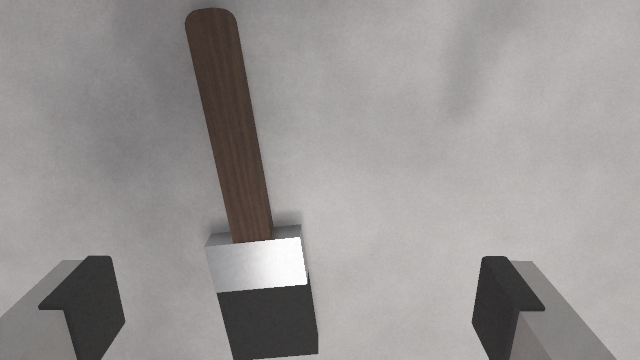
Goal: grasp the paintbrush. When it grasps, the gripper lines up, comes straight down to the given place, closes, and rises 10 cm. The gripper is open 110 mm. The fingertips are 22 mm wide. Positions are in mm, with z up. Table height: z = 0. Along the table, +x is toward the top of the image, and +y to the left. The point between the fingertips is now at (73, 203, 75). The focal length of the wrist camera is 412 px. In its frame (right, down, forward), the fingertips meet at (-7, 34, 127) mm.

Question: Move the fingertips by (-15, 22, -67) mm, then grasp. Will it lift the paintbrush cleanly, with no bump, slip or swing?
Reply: Yes.

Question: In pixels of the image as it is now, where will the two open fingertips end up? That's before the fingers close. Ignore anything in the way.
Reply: (143, 229) and (375, 230)
